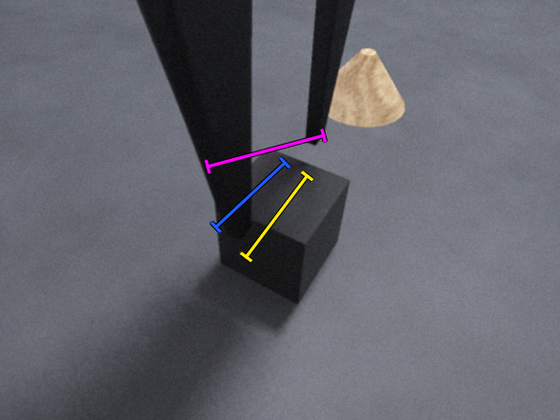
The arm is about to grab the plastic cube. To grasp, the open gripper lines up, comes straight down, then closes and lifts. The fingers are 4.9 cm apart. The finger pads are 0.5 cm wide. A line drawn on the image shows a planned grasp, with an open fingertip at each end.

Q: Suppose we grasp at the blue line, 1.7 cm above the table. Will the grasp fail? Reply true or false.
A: true
